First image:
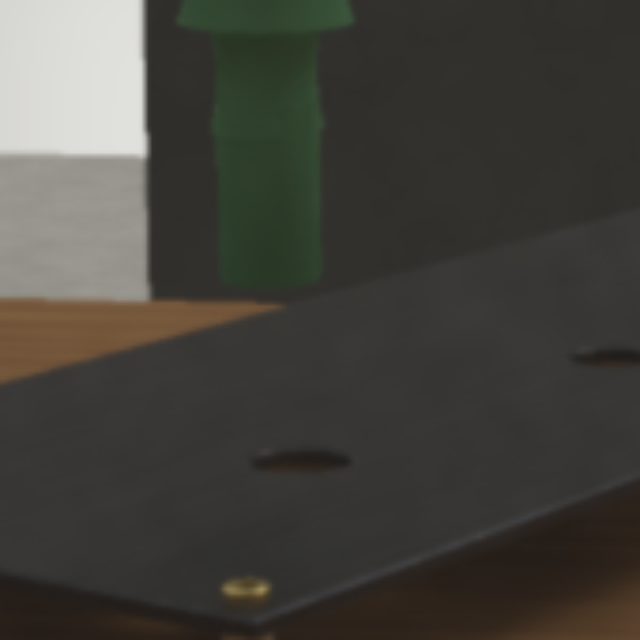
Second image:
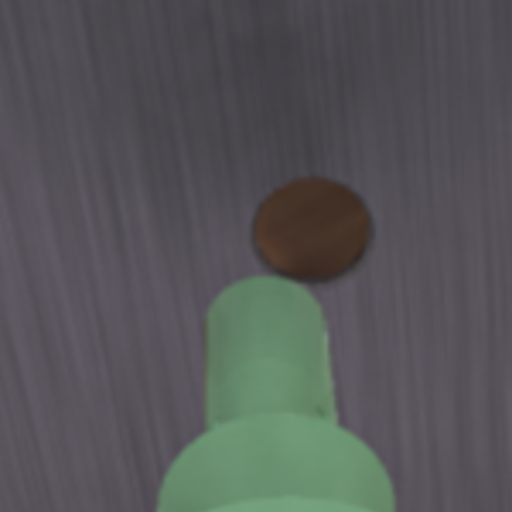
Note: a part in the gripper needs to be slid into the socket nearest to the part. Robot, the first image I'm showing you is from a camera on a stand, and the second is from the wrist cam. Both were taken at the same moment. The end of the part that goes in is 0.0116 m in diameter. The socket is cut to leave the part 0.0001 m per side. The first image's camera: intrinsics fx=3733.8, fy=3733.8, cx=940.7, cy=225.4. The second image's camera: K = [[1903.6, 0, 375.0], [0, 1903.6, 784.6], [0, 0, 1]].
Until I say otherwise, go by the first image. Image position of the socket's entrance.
(301, 459)
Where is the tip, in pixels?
(270, 279)
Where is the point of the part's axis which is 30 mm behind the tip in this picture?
(265, 22)
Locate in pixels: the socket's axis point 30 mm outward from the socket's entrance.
(296, 204)
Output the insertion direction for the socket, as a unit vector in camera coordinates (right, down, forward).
[-0.02, 0.98, 0.19]
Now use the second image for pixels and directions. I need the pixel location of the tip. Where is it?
(265, 328)
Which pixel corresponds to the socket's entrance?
(312, 235)
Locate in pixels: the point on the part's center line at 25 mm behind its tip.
(274, 479)
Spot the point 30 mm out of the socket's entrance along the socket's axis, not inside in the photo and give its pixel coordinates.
(329, 391)
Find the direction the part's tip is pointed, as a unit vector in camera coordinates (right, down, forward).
[-0.07, -0.69, 0.72]
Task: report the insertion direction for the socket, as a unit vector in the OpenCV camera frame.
[-0.07, -0.69, 0.72]
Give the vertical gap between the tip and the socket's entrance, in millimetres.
20.4 mm
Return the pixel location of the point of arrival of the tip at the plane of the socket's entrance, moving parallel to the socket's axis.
(258, 226)
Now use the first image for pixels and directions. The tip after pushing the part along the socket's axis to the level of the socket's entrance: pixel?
(273, 449)
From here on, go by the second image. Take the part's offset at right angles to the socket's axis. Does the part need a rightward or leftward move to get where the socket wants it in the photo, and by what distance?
Rightward, 5.5 mm
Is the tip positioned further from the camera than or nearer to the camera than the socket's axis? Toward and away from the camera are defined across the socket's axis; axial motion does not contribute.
nearer
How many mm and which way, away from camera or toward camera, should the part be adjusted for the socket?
1.5 mm away from the camera.
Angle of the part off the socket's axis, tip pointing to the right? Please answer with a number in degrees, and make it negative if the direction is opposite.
0
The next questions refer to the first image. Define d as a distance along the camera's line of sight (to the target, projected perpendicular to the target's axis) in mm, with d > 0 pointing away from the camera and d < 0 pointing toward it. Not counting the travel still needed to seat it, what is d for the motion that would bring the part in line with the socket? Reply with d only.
-4.8
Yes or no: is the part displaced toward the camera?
No
